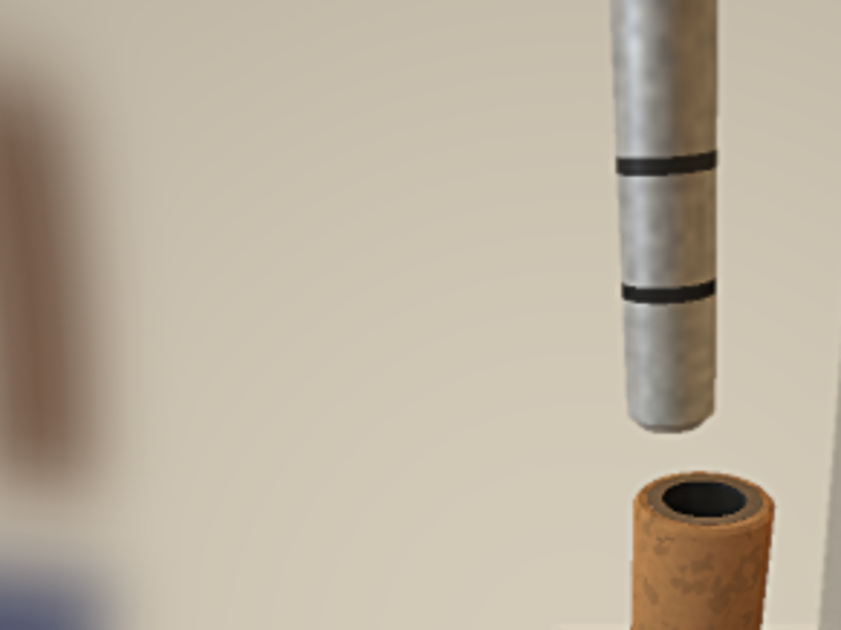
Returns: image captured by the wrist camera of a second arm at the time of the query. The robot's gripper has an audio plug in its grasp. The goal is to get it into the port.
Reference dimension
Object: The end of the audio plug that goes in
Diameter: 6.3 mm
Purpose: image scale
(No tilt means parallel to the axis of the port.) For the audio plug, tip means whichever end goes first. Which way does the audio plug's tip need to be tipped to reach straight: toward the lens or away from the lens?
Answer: Away from the lens, by 3°.

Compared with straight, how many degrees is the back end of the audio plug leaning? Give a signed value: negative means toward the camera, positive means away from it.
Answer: +3°

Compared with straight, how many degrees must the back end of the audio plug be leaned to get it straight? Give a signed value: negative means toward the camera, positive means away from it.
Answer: -3°

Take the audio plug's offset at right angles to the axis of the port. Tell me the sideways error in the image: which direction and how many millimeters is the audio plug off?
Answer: Left, 3 mm

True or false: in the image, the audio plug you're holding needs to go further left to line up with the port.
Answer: False

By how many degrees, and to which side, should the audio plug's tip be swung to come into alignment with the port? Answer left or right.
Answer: 4 degrees, left

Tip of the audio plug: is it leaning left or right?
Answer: Right.

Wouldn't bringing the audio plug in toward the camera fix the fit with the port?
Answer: No

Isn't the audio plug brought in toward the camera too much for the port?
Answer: Yes

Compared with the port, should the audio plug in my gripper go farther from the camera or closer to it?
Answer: It should go farther from the camera.
